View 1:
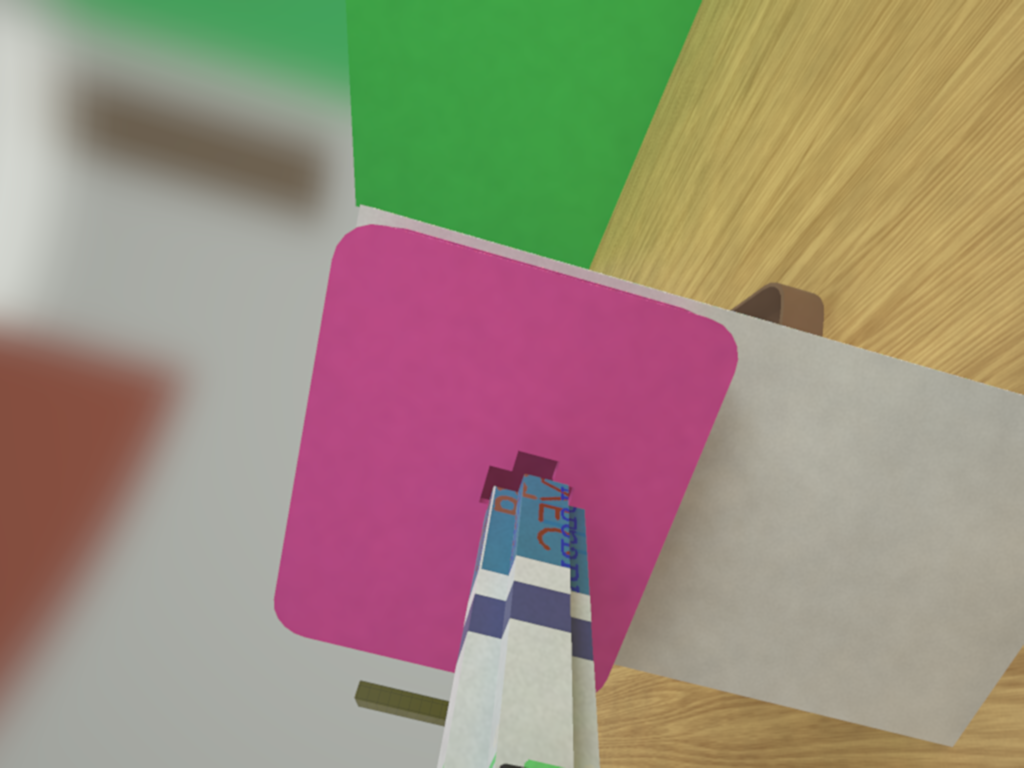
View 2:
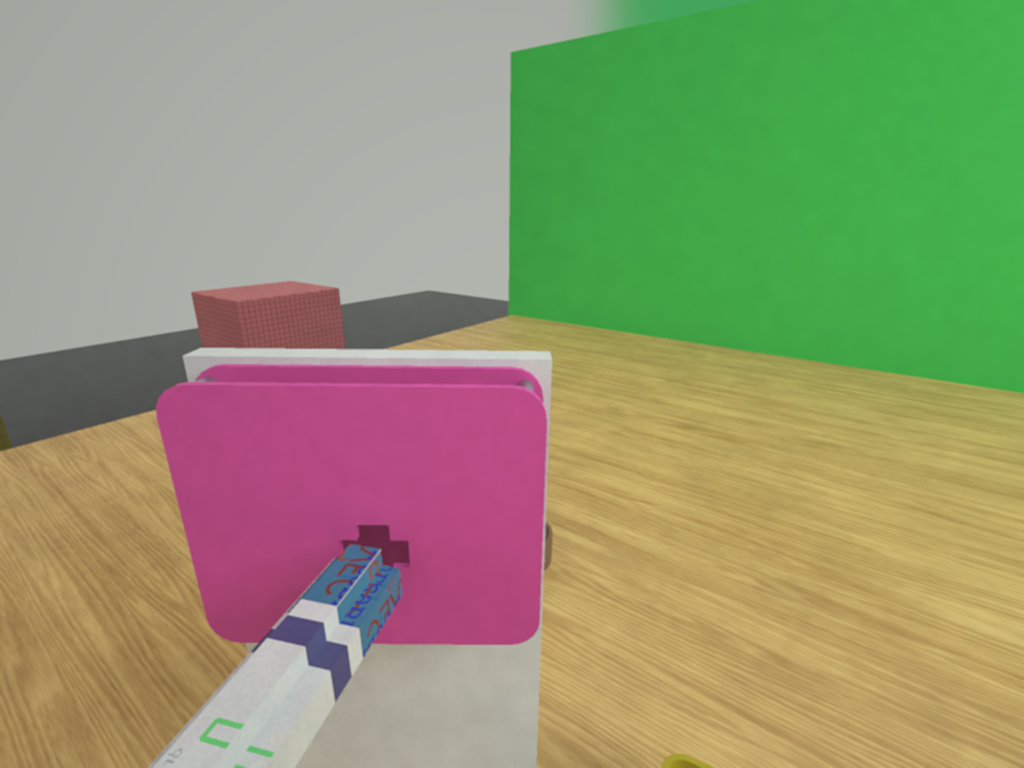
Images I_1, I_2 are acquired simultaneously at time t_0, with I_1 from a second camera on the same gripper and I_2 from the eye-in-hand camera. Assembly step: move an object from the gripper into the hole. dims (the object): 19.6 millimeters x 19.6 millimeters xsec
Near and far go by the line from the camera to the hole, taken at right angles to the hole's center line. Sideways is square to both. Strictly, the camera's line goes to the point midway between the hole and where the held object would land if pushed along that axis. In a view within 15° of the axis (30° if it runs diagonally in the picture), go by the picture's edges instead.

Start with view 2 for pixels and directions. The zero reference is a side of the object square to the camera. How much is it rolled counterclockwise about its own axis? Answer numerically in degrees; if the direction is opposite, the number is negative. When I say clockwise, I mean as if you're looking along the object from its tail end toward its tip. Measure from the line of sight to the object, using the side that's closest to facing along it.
34.5
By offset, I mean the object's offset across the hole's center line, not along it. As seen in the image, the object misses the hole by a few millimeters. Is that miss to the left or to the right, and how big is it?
To the right, 0.6 mm
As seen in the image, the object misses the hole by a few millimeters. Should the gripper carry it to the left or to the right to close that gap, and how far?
To the left, 0.6 mm
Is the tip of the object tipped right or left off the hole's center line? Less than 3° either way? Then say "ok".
Right
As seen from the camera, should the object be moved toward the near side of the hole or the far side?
near
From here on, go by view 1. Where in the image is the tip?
[533, 513]
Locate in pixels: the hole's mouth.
[526, 495]
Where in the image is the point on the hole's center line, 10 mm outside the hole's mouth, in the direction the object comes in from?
[527, 518]
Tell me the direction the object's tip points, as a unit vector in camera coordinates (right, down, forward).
[0.09, -0.48, 0.87]
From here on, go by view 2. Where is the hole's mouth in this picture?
[375, 554]
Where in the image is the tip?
[368, 576]
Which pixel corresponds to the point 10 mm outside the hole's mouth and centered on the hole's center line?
[365, 578]
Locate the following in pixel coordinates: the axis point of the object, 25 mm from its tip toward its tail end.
[314, 648]
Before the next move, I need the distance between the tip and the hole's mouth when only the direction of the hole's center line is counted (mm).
7.4
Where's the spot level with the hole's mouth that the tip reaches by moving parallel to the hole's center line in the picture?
[375, 558]
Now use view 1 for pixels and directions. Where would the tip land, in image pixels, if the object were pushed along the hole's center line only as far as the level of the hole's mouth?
[533, 496]
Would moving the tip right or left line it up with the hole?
Left
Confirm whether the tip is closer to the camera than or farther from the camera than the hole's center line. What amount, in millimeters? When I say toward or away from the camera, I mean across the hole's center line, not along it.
0.4 mm farther
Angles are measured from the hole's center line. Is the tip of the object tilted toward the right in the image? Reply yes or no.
yes
